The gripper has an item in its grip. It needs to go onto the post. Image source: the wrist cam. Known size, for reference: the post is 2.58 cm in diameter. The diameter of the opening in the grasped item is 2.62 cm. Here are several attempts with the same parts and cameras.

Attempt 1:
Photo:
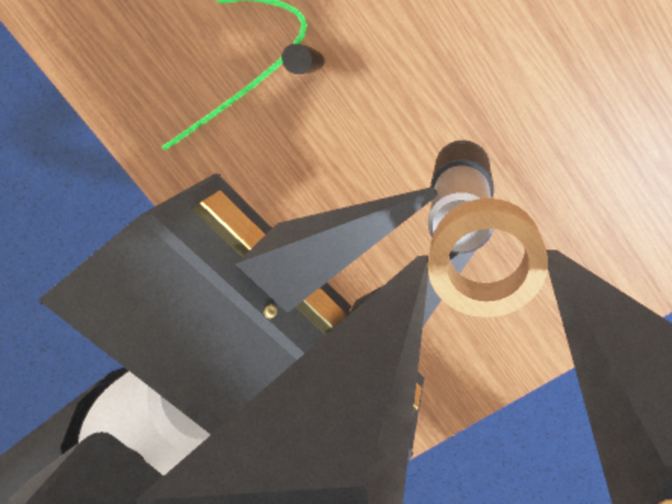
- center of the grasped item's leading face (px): (486, 249)
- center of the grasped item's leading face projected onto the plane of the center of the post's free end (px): (484, 227)
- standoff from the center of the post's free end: 15.7 mm

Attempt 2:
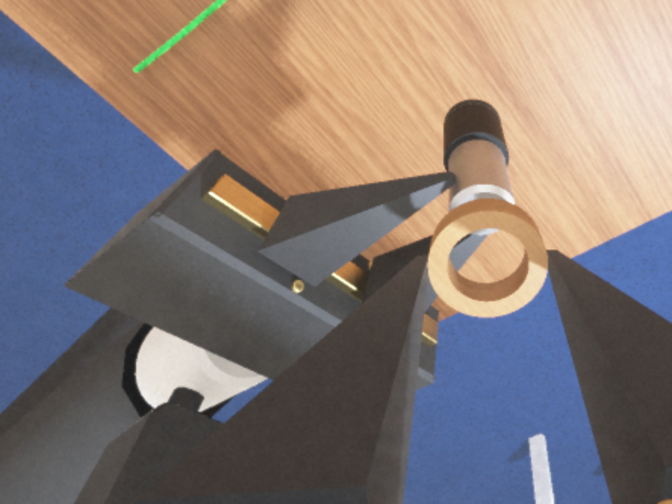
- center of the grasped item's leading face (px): (486, 249)
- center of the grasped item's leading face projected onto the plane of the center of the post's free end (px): (482, 214)
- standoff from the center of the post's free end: 17.2 mm

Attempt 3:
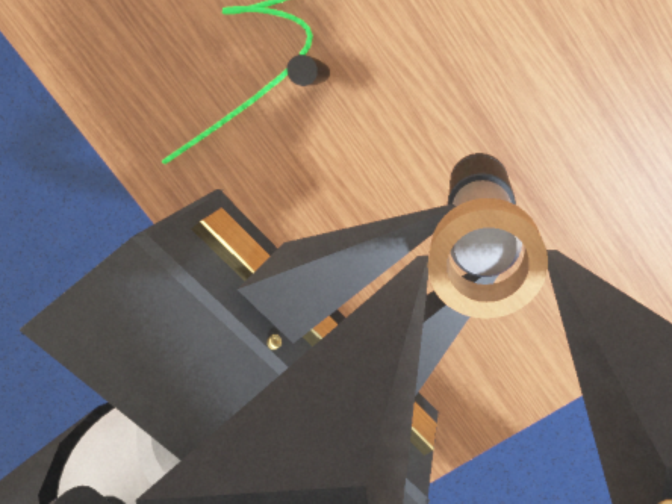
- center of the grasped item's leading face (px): (486, 250)
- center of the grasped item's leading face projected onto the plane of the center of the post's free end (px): (486, 247)
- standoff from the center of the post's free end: 2.0 mm
